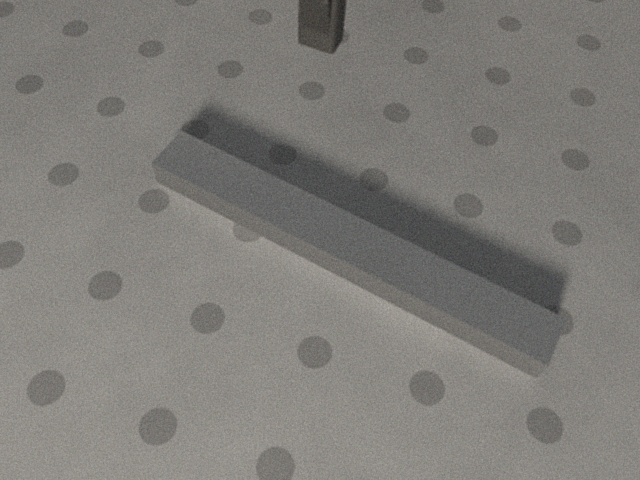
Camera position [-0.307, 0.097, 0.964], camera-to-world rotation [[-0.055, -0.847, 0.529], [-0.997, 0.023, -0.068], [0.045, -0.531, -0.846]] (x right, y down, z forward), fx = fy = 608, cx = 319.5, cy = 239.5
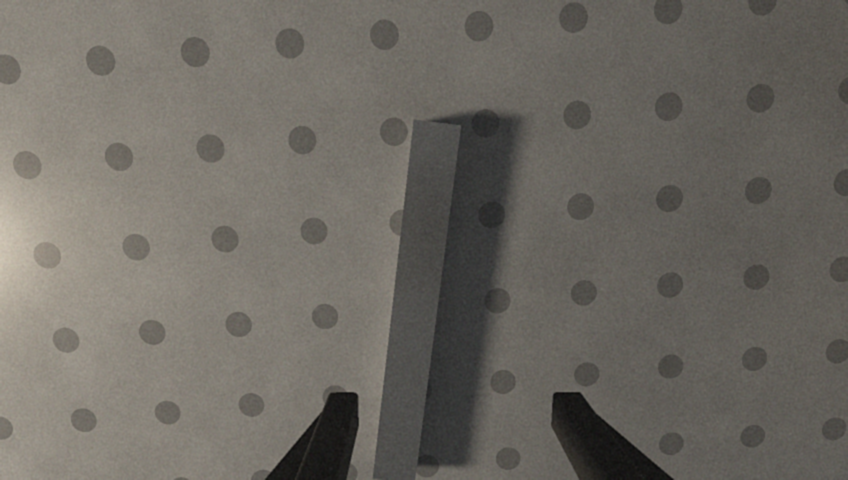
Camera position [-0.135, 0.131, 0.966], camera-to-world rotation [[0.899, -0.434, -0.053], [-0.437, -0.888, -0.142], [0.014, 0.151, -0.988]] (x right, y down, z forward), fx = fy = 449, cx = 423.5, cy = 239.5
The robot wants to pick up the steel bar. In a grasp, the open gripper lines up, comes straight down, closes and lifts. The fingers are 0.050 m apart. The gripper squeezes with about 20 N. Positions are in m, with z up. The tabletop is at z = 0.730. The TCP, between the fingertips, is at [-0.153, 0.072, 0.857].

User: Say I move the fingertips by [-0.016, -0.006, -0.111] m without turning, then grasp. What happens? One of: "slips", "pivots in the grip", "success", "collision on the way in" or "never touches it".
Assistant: never touches it

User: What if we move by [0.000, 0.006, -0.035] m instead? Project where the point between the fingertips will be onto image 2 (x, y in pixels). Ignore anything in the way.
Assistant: [439, 340]

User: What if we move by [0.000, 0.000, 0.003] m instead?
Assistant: [456, 415]

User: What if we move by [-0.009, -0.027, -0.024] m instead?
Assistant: [461, 452]

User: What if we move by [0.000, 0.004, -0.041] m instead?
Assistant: [440, 340]

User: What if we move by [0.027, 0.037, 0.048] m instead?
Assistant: [542, 290]

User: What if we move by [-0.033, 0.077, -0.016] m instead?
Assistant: [223, 193]

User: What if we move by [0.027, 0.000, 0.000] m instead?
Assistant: [548, 367]

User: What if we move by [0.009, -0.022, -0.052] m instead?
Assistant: [490, 376]
